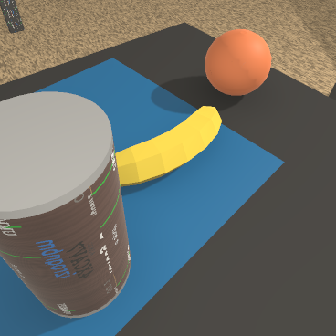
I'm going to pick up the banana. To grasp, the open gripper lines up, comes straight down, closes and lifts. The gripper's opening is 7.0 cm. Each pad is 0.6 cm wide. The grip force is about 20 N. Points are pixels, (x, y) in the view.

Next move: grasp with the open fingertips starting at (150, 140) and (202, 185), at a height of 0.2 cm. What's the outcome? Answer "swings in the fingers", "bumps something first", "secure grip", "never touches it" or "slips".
secure grip
